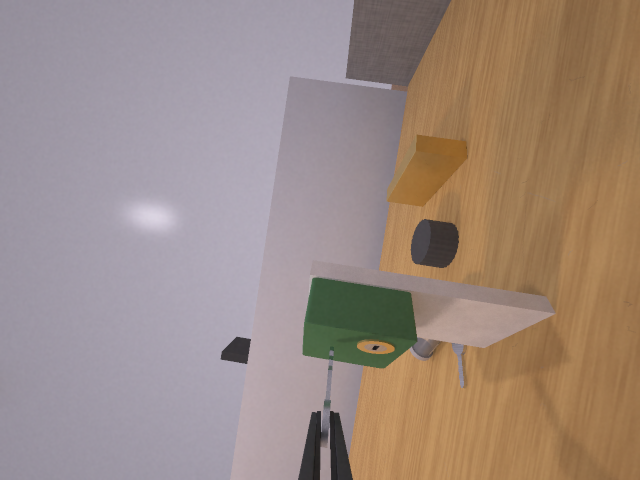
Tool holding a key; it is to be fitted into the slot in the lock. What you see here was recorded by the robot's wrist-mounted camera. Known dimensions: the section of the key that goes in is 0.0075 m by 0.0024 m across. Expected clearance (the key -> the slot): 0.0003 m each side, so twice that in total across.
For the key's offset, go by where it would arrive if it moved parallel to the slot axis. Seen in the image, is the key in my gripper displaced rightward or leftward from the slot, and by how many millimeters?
Leftward, 26.4 mm
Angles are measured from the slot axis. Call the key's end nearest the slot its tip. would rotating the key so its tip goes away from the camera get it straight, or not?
no
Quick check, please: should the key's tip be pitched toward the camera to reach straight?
Yes
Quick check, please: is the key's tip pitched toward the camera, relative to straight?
No
